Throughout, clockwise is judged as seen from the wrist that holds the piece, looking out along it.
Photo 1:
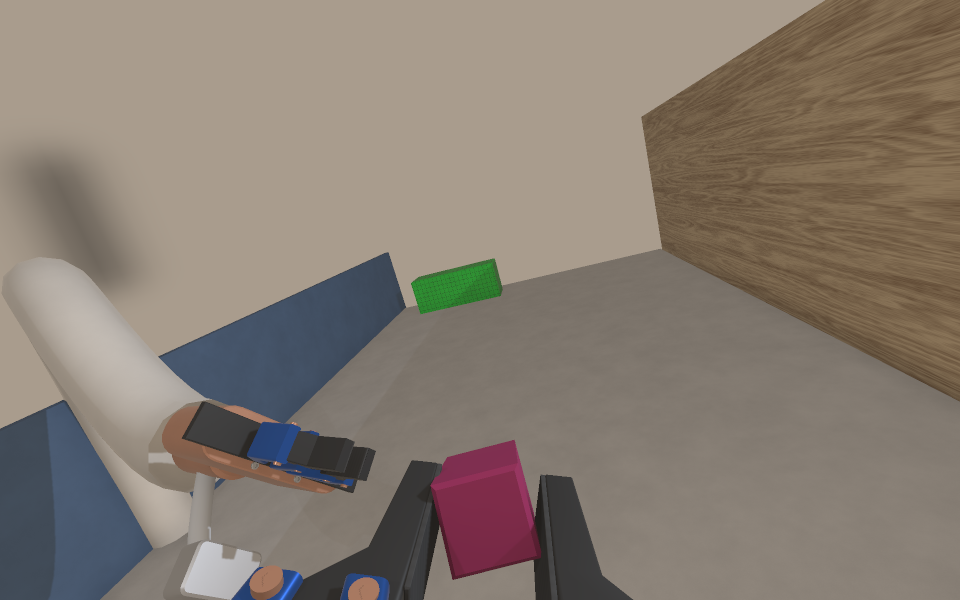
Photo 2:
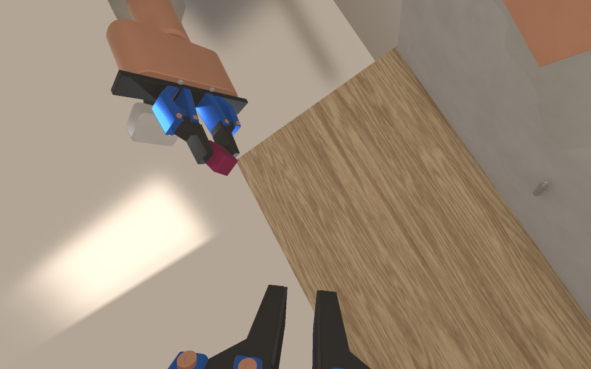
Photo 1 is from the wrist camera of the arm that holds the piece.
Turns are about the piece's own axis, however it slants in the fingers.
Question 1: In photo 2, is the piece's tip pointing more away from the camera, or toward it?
toward

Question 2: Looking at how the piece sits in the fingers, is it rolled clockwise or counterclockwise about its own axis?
counterclockwise
